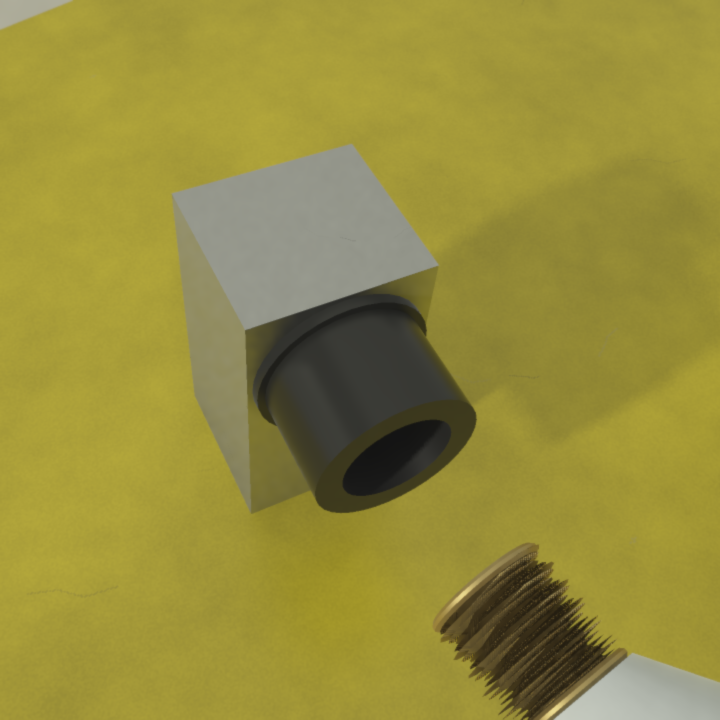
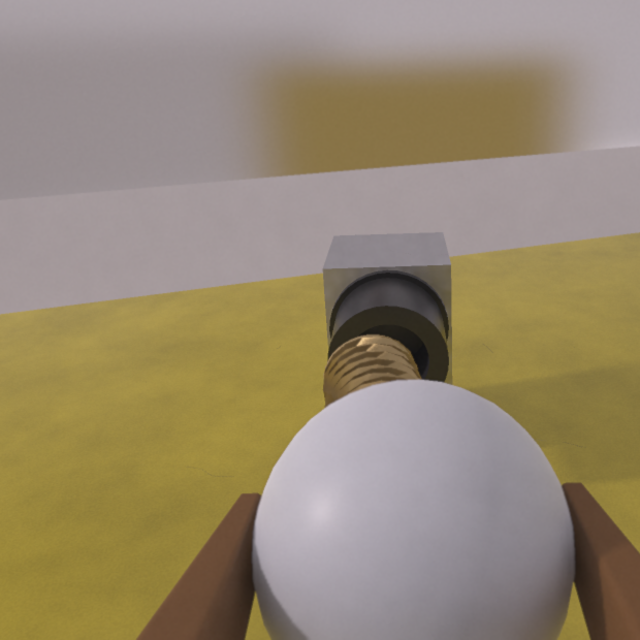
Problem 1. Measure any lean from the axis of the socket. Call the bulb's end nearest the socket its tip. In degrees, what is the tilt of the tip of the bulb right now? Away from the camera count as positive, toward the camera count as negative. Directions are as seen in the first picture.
-7°
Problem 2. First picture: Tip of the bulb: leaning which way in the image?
Left
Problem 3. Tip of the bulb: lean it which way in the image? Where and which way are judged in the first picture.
Right
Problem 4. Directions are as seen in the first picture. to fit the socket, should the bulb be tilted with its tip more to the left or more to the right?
right
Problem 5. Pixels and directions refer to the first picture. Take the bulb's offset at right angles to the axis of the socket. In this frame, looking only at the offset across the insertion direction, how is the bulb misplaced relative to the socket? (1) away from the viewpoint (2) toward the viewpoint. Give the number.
2
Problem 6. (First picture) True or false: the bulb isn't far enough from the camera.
True
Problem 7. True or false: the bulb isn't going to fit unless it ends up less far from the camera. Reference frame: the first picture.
False
